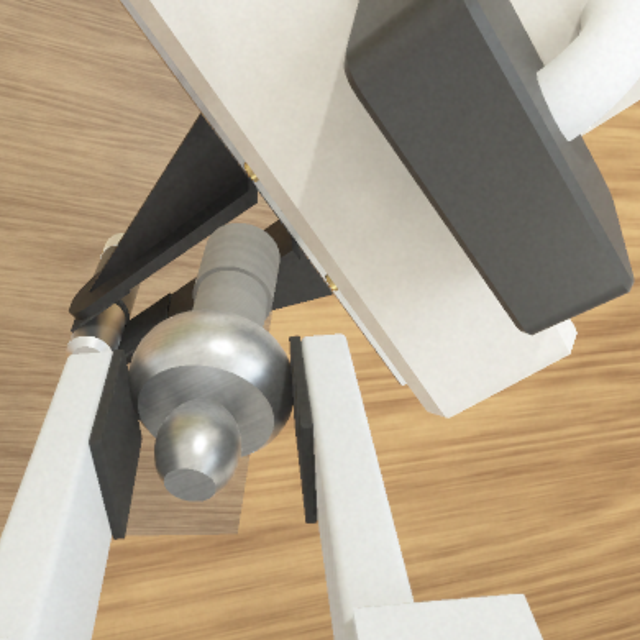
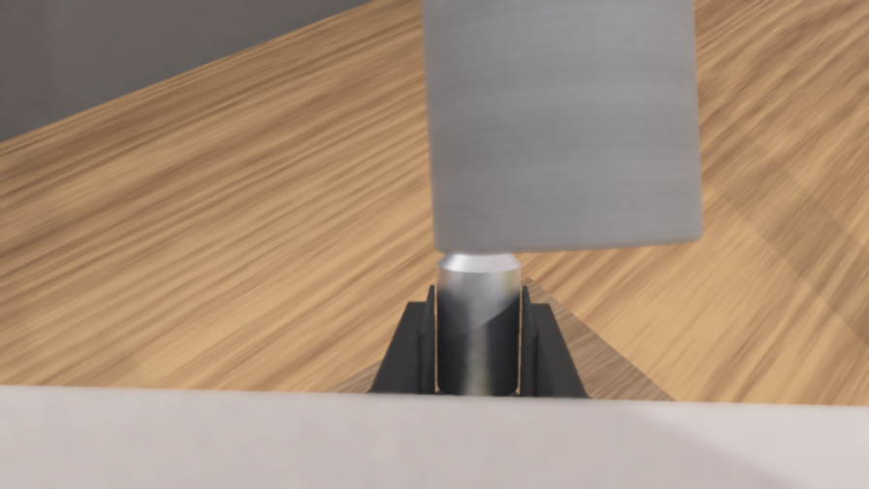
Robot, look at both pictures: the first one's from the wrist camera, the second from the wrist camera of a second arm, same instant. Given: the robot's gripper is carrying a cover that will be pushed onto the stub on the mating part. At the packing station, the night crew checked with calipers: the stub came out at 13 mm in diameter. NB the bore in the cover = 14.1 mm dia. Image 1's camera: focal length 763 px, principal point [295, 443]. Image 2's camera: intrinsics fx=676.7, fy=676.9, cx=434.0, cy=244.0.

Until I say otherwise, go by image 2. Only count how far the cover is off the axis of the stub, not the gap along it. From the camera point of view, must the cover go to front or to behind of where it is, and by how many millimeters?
To behind, 57.3 mm
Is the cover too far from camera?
No
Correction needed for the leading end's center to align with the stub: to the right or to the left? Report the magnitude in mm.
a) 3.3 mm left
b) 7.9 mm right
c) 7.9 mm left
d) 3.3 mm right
c
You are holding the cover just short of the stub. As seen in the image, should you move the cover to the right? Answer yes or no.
No
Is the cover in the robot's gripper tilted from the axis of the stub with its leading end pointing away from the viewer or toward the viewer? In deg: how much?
toward, 9°
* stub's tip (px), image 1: [88, 360]
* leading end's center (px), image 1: [242, 255]
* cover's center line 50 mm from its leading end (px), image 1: [206, 411]
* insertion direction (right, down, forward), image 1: [0.00, -0.65, 0.76]
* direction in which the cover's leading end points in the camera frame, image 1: [0.09, -0.75, 0.66]
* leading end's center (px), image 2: [564, 245]
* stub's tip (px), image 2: [478, 250]
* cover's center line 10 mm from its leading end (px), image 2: [556, 94]
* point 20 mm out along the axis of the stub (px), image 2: [480, 117]
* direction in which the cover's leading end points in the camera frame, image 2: [0.05, 1.00, 0.03]
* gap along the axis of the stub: 11.5 mm
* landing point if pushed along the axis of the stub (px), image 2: [558, 408]
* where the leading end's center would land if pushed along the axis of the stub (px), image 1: [245, 232]
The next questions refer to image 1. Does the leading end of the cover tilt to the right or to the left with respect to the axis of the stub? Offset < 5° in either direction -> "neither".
neither
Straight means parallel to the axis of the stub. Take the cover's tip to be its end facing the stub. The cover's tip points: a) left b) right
b
